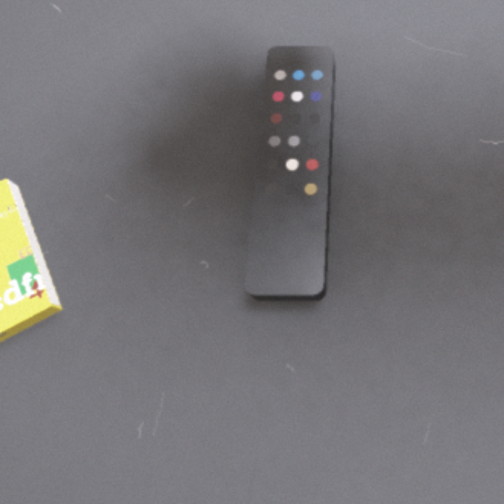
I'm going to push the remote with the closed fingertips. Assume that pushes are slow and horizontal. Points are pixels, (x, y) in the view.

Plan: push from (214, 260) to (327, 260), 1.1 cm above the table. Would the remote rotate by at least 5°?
Yes
